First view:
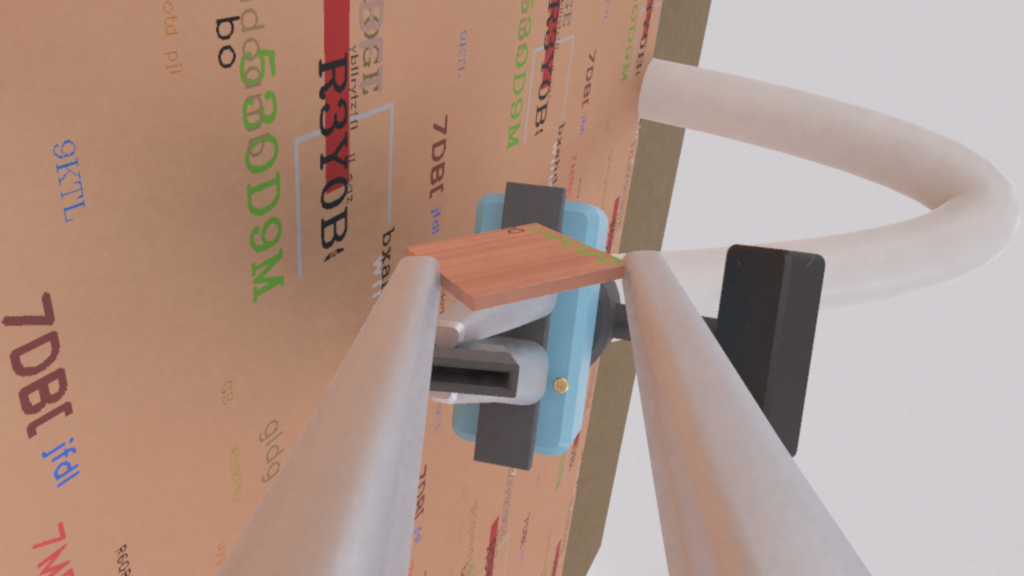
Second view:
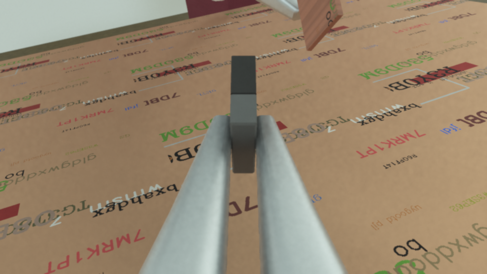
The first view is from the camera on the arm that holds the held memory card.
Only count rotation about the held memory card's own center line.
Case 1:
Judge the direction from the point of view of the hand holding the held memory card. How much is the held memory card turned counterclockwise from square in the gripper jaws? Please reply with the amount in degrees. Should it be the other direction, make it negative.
4
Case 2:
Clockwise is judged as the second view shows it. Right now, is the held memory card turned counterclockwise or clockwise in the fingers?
Clockwise
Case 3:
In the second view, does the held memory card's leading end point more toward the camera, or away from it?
Toward
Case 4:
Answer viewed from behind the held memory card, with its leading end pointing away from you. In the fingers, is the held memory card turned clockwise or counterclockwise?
Counterclockwise
